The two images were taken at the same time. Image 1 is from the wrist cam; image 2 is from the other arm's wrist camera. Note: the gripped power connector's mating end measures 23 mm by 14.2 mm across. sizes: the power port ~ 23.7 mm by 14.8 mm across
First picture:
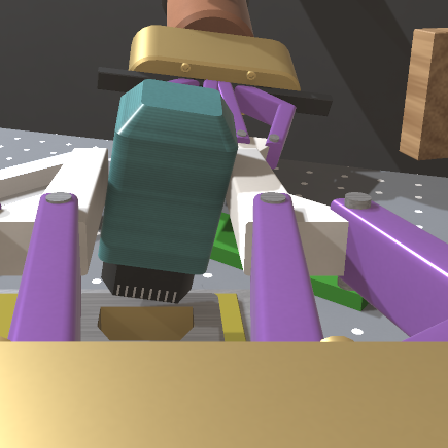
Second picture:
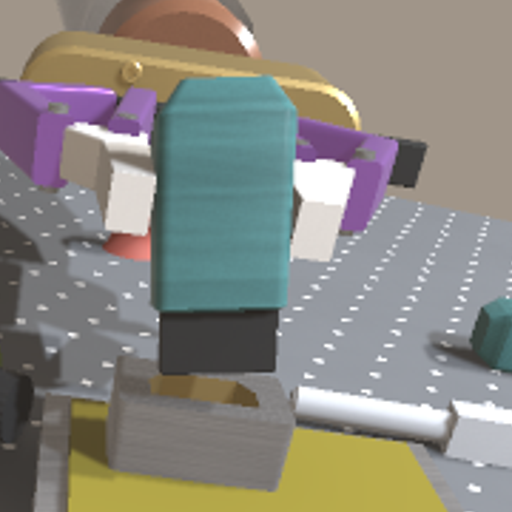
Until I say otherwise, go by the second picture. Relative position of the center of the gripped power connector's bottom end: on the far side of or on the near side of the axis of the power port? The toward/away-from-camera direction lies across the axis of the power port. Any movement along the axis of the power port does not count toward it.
Near side
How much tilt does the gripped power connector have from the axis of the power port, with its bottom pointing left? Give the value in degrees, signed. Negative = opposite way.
-11
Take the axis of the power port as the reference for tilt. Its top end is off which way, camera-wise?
Away from the camera.
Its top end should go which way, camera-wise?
Toward the camera.
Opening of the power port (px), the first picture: [145, 322]
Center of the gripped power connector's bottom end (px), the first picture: [146, 280]
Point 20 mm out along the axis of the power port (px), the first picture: [144, 249]
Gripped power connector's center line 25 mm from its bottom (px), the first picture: [161, 201]
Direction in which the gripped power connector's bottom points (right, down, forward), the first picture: [-0.16, 0.84, 0.52]
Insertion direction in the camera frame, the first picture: [0.00, 0.95, 0.32]
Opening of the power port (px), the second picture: [203, 388]
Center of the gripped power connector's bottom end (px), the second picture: [214, 370]
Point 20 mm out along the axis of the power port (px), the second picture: [223, 295]
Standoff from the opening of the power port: 7 mm
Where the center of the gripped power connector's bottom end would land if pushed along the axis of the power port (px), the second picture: [206, 402]
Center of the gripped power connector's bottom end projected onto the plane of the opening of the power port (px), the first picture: [146, 304]
